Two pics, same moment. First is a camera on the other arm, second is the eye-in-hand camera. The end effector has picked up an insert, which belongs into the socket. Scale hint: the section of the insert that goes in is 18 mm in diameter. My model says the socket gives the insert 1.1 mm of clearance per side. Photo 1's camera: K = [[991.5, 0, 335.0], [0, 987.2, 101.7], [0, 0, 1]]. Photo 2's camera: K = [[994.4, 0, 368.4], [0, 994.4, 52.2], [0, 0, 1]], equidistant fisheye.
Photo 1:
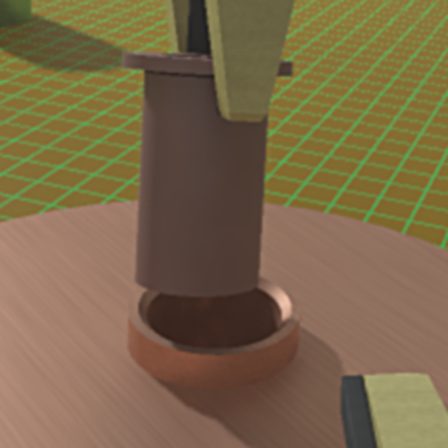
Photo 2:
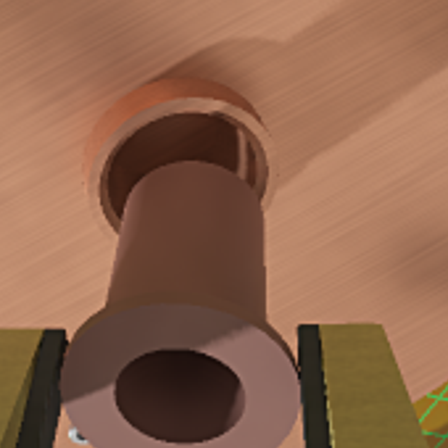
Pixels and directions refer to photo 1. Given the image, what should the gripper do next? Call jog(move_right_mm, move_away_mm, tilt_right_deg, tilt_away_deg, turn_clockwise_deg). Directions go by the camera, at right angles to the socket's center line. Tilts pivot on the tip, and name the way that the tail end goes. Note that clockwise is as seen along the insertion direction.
jog(2.8, 0.5, 0, -16, 0)
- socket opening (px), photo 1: (215, 305)
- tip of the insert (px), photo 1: (197, 280)
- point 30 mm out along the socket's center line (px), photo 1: (224, 117)
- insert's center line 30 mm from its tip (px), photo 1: (207, 75)
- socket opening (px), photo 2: (184, 184)
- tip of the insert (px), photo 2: (193, 222)
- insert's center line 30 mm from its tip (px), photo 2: (181, 380)
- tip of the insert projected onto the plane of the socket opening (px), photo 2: (186, 202)
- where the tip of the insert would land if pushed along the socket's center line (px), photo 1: (196, 307)
